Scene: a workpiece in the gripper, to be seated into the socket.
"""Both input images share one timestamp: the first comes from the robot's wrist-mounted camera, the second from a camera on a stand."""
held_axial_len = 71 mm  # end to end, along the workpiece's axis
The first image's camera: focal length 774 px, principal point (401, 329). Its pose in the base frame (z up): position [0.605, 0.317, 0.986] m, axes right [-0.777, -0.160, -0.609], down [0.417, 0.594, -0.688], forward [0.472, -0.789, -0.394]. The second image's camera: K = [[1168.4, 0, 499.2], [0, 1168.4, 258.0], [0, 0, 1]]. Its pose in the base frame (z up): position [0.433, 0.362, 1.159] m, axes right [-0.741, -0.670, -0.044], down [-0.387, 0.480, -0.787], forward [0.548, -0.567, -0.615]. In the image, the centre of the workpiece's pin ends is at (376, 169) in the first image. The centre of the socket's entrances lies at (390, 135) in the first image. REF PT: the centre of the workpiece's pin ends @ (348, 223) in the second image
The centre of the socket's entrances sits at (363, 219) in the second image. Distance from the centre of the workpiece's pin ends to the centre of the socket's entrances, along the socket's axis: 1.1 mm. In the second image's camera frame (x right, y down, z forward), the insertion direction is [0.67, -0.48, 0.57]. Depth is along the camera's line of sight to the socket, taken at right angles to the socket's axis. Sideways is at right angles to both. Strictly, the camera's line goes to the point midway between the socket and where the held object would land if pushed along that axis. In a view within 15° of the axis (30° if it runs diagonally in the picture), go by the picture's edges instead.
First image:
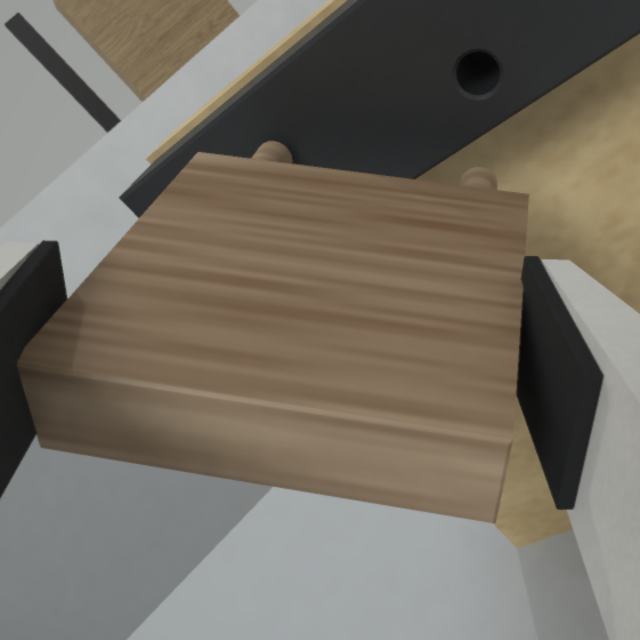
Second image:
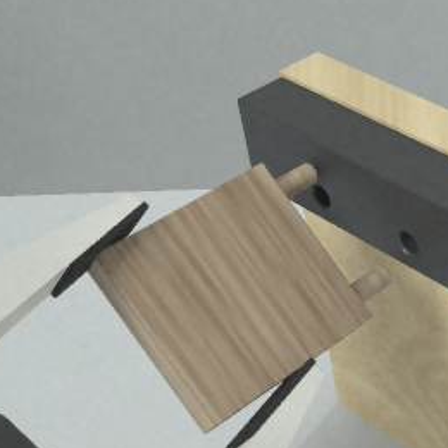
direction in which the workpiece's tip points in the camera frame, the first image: [0.16, -0.59, 0.79]
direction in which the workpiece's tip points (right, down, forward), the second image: [0.67, -0.48, 0.57]
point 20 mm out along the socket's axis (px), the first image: (368, 185)
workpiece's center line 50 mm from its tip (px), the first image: (306, 332)

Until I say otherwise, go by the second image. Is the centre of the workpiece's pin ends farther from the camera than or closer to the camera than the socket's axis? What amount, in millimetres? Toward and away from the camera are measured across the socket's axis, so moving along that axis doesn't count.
farther, 6.6 mm

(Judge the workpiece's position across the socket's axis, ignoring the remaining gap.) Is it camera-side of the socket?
No.
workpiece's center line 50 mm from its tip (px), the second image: (214, 307)

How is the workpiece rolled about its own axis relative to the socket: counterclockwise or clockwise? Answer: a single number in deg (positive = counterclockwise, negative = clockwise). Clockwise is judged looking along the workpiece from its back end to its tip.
-41
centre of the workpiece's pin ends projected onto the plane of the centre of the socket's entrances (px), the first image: (377, 167)
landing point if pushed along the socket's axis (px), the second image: (351, 221)

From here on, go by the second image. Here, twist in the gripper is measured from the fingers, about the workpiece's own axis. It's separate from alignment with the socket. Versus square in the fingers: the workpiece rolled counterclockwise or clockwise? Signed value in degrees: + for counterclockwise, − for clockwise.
1
